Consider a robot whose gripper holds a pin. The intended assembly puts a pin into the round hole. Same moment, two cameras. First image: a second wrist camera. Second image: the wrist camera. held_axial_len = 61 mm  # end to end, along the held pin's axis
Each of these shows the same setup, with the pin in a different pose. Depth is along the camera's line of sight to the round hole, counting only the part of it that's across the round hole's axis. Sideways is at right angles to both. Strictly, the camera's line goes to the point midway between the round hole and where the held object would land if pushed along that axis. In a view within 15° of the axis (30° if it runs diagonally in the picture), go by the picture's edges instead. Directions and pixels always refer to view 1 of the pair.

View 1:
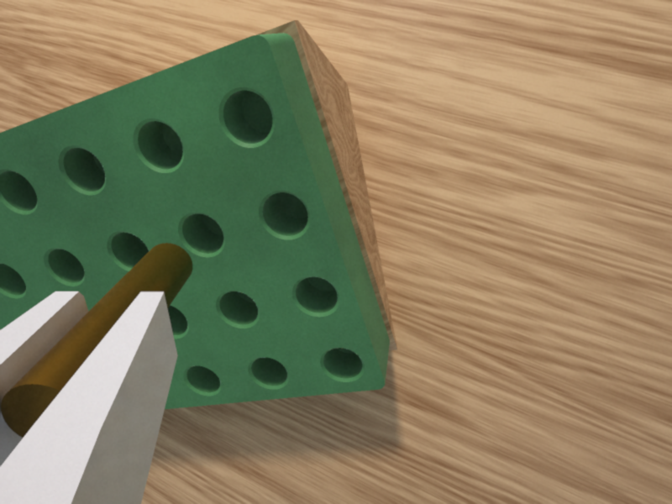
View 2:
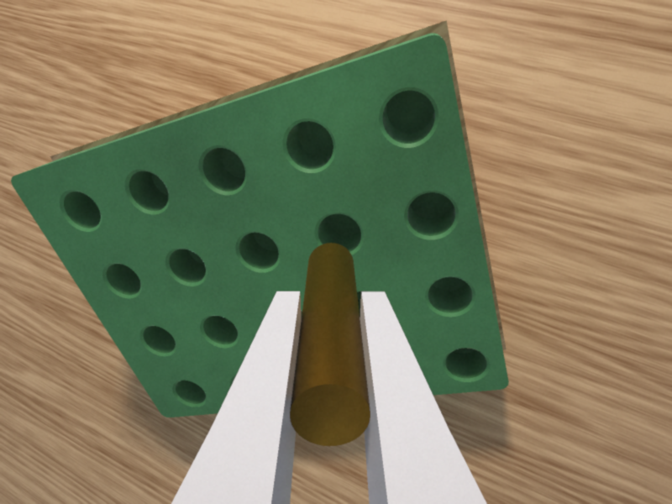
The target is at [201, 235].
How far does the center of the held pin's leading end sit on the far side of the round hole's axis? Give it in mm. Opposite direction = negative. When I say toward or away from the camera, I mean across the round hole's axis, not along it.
-2.8

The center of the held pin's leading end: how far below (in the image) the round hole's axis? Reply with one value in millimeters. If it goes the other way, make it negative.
-0.2

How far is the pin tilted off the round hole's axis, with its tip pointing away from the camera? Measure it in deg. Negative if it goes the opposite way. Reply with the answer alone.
+12

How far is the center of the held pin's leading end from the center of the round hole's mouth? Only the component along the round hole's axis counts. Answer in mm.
23.7 mm

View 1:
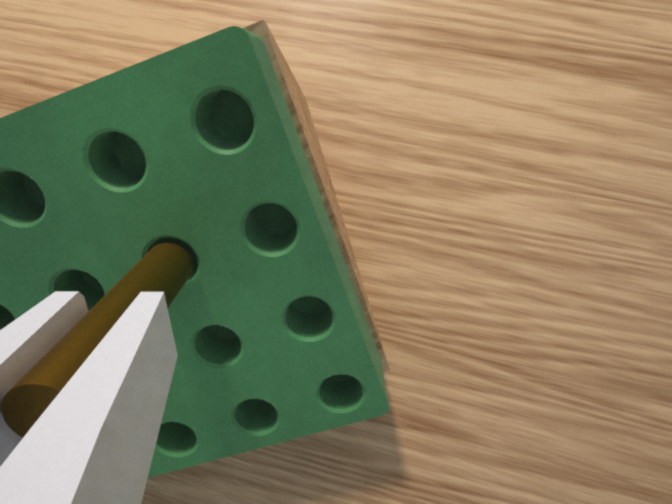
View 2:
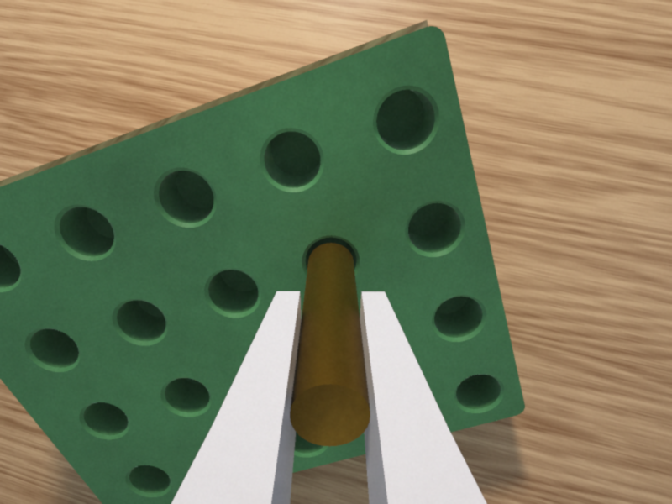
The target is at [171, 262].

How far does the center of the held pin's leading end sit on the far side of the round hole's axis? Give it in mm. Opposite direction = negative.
0.0

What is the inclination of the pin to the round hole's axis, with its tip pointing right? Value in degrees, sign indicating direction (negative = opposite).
0

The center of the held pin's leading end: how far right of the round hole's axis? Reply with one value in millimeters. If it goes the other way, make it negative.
0.0

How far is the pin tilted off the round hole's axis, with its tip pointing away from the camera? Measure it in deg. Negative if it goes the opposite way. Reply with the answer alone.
0

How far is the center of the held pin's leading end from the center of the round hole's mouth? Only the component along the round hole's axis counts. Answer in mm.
1.0 mm

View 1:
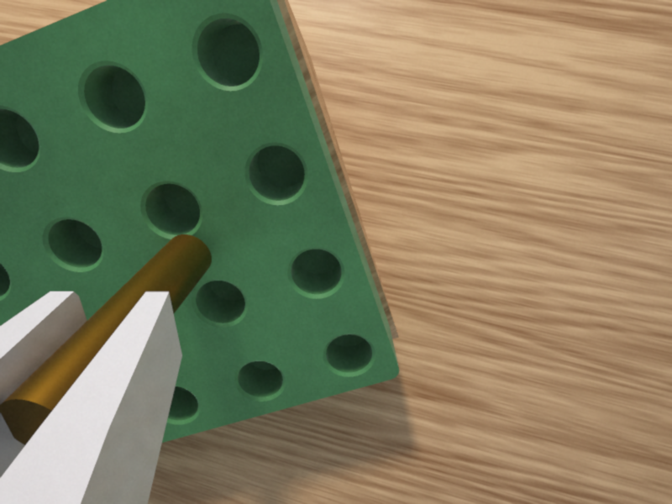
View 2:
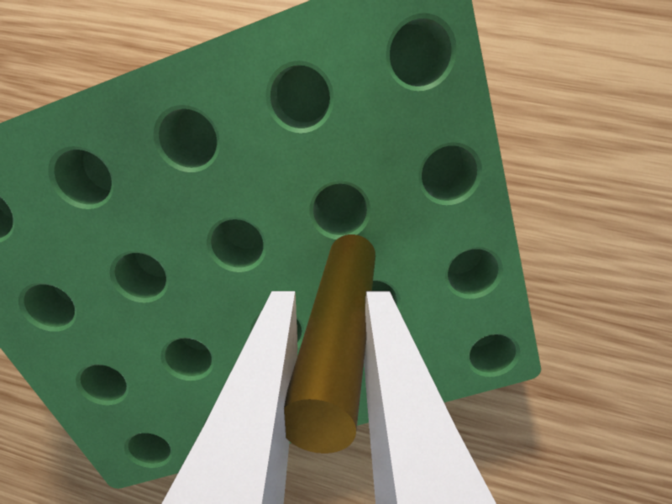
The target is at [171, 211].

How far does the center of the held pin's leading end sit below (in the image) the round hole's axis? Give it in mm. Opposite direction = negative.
+13.0

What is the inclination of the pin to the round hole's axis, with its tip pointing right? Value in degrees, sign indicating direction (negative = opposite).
+8

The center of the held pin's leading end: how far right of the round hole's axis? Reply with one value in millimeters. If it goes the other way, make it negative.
+3.7

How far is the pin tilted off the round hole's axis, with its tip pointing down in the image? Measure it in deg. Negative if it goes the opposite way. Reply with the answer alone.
-6

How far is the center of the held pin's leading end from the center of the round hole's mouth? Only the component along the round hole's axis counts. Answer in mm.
1.3 mm

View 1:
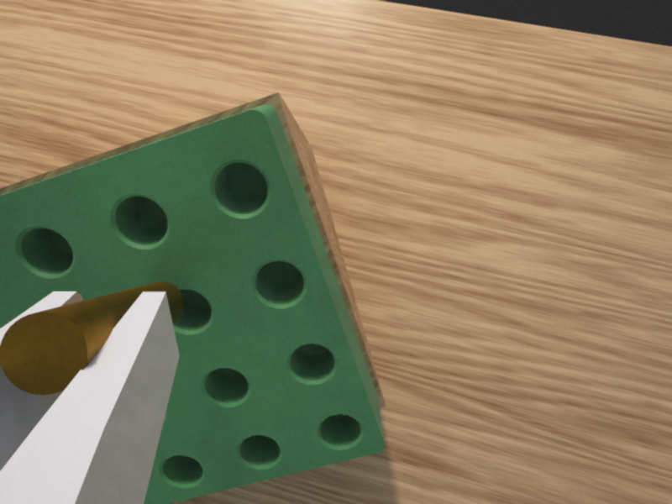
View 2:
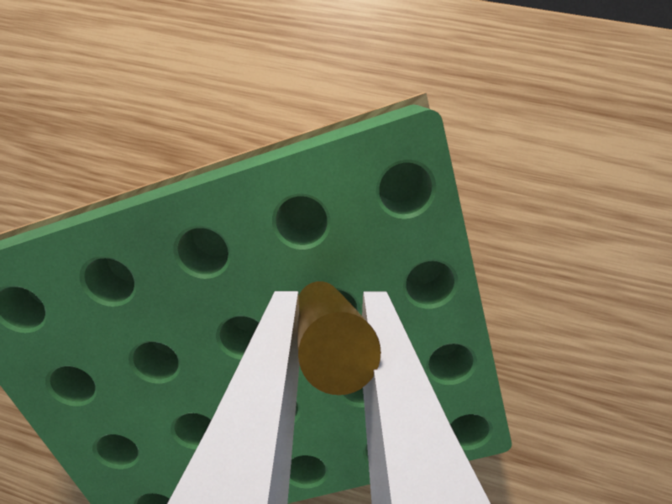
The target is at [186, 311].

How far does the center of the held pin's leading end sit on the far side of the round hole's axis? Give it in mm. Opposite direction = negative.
-2.9

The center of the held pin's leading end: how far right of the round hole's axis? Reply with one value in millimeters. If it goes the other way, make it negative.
-7.8

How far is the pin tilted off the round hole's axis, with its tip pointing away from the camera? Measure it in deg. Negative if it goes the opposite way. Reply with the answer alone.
+20

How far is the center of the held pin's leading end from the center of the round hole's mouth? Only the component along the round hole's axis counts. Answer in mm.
7.0 mm

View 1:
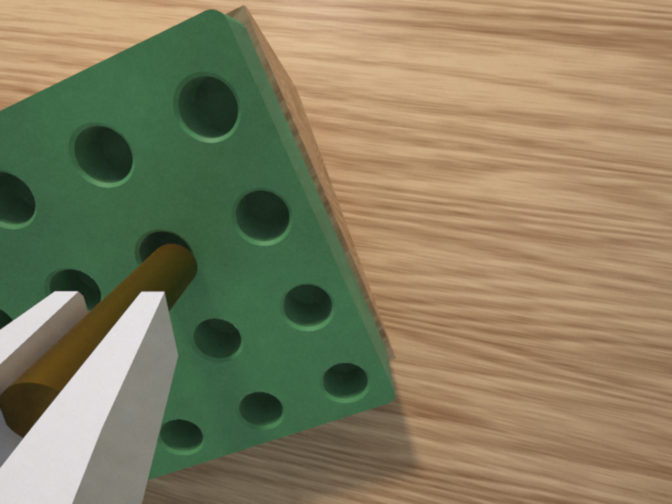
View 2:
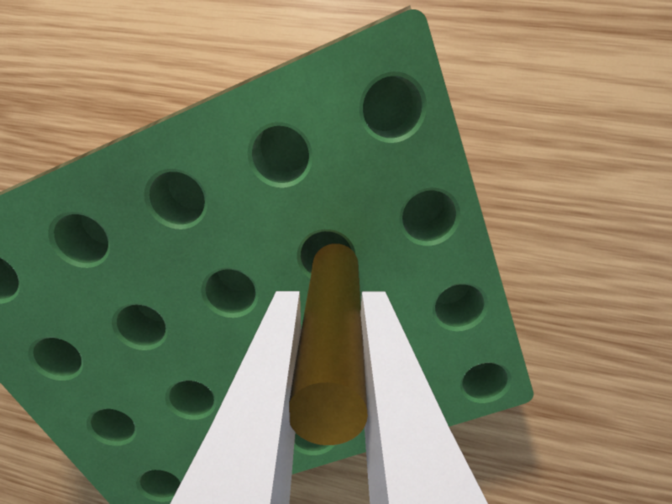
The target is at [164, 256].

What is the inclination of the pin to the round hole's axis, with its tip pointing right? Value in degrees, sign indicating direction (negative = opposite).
+2

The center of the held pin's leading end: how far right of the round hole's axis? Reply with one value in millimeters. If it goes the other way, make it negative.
+3.8

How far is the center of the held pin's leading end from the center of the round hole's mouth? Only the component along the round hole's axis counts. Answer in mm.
0.4 mm

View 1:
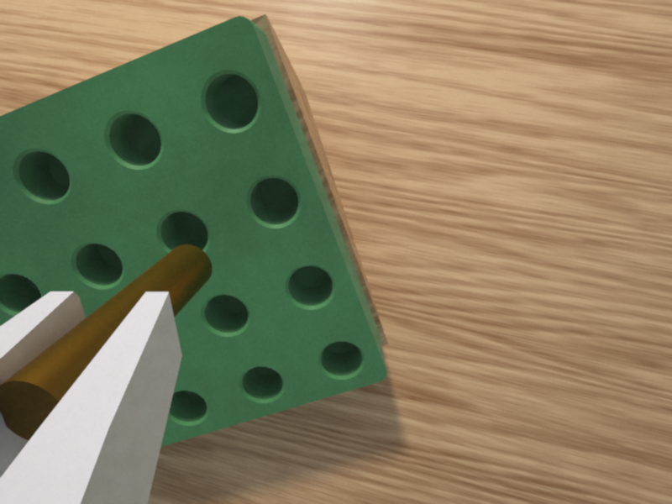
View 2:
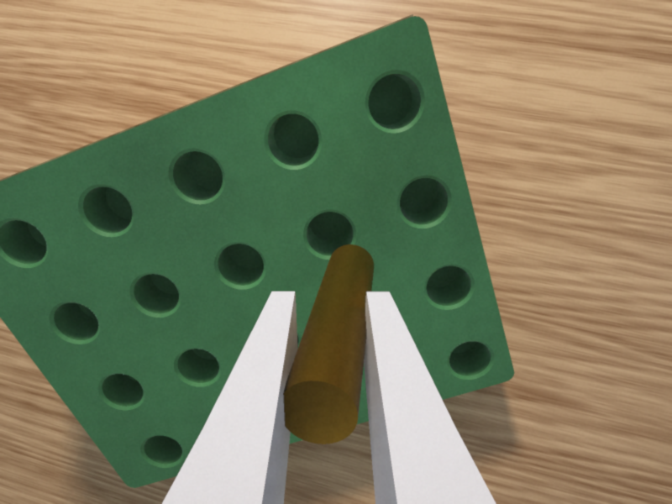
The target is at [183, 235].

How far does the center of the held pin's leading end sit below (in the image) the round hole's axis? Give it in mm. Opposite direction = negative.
+4.2

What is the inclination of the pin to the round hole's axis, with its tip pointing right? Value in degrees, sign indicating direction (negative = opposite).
+8

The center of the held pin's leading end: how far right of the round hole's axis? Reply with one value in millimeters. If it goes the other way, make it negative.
+6.5

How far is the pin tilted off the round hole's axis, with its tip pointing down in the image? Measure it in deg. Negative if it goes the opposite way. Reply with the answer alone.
-1

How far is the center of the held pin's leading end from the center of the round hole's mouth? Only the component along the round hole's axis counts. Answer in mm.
15.4 mm
